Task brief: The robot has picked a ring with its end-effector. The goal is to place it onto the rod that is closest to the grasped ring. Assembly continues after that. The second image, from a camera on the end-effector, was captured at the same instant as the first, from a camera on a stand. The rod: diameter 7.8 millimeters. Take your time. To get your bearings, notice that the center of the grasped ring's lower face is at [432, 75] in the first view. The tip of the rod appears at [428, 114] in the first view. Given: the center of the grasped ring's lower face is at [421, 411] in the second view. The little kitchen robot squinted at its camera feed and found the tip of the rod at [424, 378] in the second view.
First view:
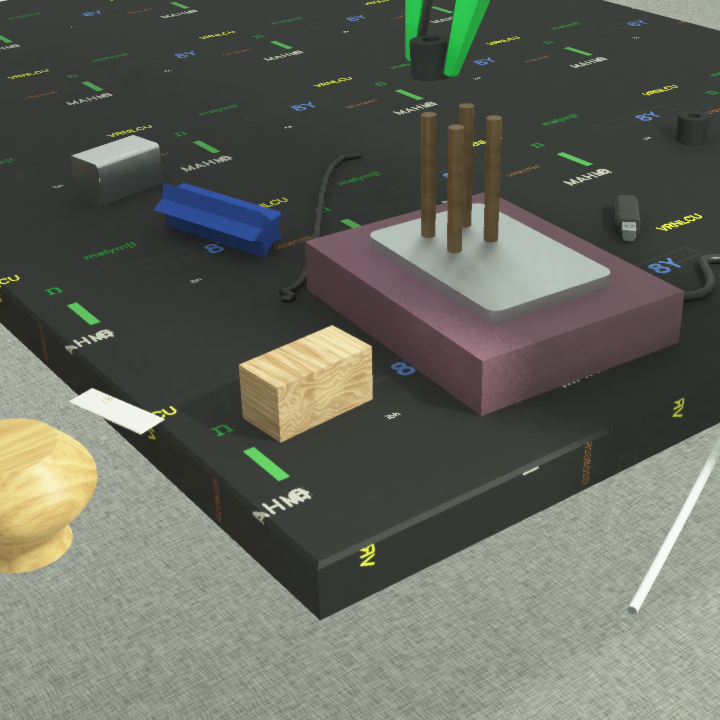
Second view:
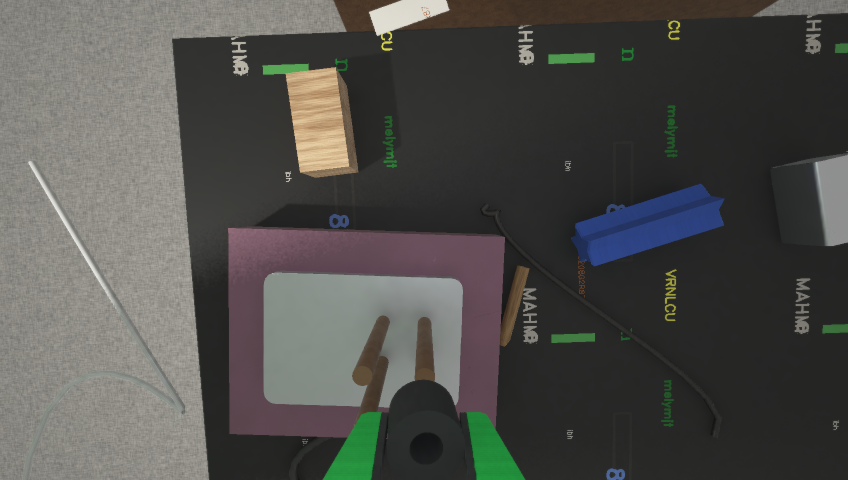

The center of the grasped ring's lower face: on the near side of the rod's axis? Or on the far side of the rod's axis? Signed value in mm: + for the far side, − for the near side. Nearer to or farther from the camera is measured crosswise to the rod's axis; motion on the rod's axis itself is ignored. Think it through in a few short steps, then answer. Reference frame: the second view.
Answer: The second view: leading end at [421, 411], rod at [424, 378]
The first view: leading end at [432, 75], rod at [428, 114]
Let g be the gap along the axis, d the offset away from the second view's camera, and s the offset to the right in the second view
s ≈ -1.0 mm
In the second view it looks 10.1 mm out along the axis: 0.43 g + 0.9 d + 0.01 s = 10.1
In the first view it looks 19.3 mm out along the axis: 0.95 g + 0.19 d + 0.26 s = 19.3
Solving: g = 20.3 mm, d = 1.5 mm
Final answer: 1.5
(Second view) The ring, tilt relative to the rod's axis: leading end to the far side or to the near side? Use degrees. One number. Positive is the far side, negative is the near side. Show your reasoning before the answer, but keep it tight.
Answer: If it were straight, the ring would be seen about 30° from end-on
It's seen about 30° from end-on
Its back end leans 30 - 30 = 0°
Final answer: 0
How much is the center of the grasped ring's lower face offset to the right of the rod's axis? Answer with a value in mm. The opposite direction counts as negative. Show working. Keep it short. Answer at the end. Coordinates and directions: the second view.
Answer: Leading end at [421, 411], rod at [424, 378]
Gap along the axis ≈ 20.3 mm
Pushed straight on, it lands at [422, 381]
Its miss has a component of 2.6 px left
Scale that way ≈ 2.61 px/mm
Offset = 2.6 / 2.61 = 1.0 mm
Final answer: -1.0
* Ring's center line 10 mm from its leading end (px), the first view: [431, 56]
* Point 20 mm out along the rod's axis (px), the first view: [428, 76]
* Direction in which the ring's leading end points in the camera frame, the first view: [0.06, 0.90, 0.44]
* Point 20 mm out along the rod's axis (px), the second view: [425, 406]
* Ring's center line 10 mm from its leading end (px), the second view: [424, 430]
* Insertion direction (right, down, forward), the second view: [0.00, -0.07, 1.00]
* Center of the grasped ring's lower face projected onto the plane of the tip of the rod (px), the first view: [432, 114]
